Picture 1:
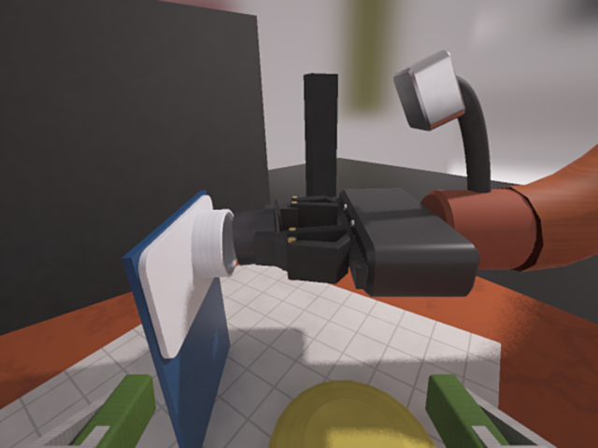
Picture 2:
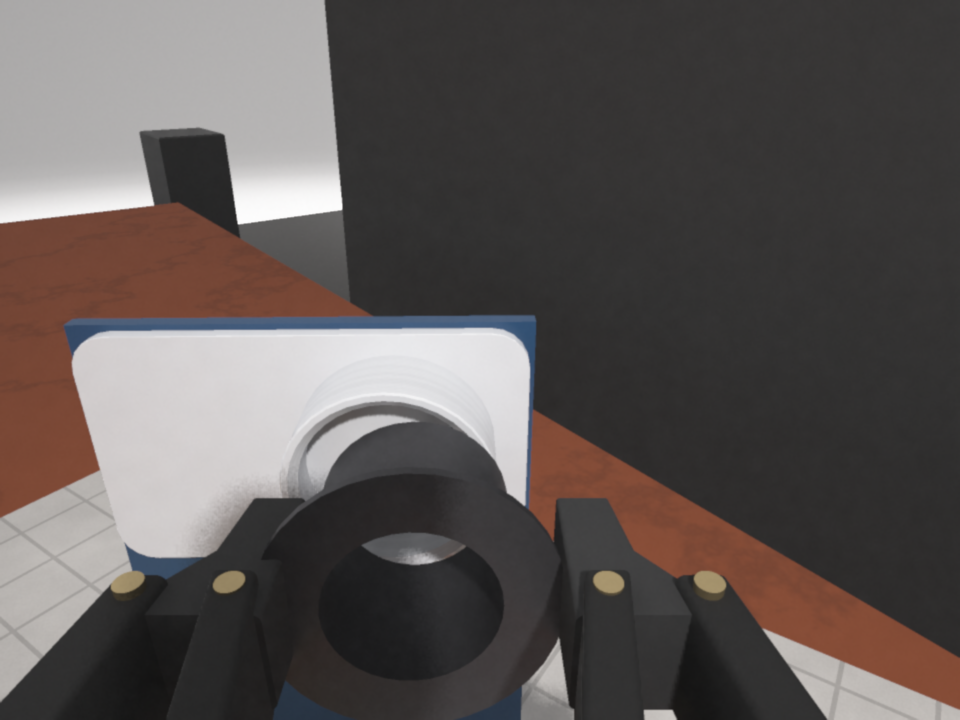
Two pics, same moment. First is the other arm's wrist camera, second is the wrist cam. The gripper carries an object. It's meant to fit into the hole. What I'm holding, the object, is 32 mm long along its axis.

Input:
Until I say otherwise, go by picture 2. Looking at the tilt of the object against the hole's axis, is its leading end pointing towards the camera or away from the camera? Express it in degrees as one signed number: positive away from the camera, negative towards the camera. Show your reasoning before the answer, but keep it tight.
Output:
If it were straight, the object would be seen about 37° from end-on
It's seen about 33° from end-on
Its tail end leans 37 - 33 = 4° towards the camera, so its leading end points away from the camera
=> 4
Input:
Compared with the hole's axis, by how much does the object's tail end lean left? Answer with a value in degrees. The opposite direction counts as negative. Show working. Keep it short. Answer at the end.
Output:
Leading end at (415, 504)
30 mm back along its center line: (412, 601)
If it were straight, that would be at (404, 609)
The difference has a component of 6.6 px right
At about 5.75 px/mm, that's 6.6 / 5.75 = 1.1 mm
Its tail end leans asin(1.1 / 30) = 2° that way, so its leading end points left
=> -2
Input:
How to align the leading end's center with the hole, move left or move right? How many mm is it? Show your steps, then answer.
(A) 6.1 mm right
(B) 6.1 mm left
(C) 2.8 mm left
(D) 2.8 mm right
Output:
Leading end at (415, 504), hole at (389, 490)
Gap along the axis ≈ 5.0 mm
Pushed straight in, it lands at (417, 490)
Its miss has a component of 27.5 px right
Scale that way ≈ 4.51 px/mm
Offset = 27.5 / 4.51 = 6.1 mm
=> B
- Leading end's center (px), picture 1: (238, 239)
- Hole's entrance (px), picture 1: (230, 242)
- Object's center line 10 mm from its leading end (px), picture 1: (252, 237)
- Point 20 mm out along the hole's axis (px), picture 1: (257, 242)
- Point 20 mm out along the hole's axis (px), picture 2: (379, 551)
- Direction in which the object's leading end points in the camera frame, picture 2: [-0.07, -0.36, 0.93]
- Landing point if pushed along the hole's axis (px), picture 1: (232, 239)
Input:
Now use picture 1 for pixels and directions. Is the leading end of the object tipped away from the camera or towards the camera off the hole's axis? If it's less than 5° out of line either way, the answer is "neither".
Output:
neither
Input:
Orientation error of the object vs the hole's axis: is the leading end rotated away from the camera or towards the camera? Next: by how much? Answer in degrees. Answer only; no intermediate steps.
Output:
1° towards
